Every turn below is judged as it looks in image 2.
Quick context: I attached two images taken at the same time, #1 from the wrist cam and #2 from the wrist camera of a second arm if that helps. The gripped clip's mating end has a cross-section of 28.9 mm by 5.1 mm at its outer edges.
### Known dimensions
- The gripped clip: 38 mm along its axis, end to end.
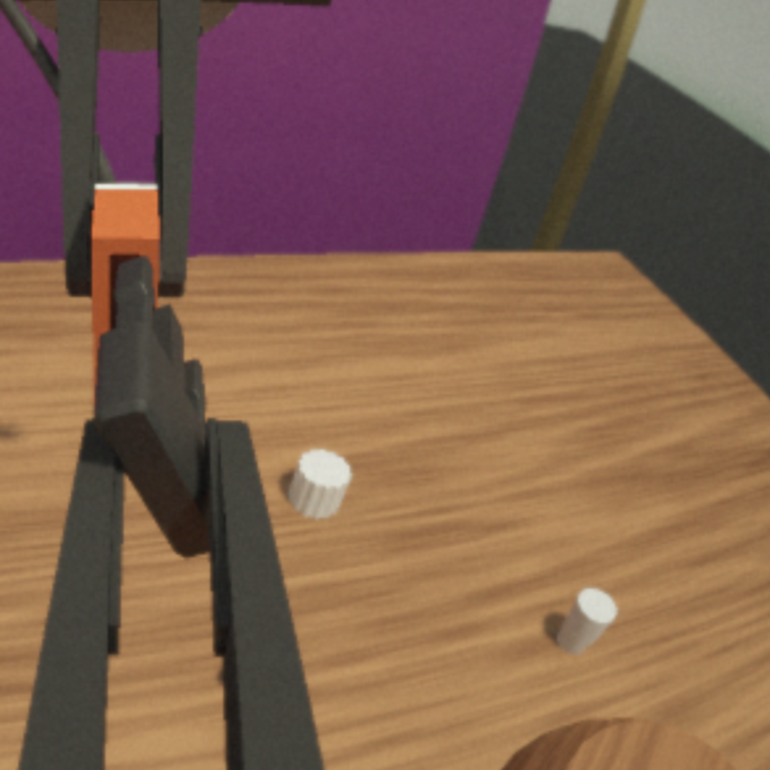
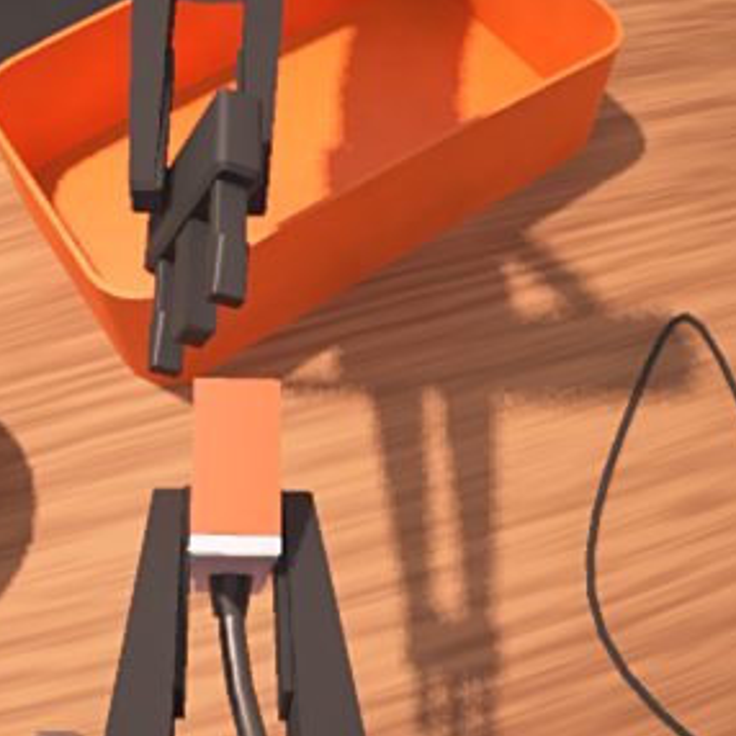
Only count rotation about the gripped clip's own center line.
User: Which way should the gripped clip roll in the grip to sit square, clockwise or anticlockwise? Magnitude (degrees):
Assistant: anticlockwise, 23.3 degrees
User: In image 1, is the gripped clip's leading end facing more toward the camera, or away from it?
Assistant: away
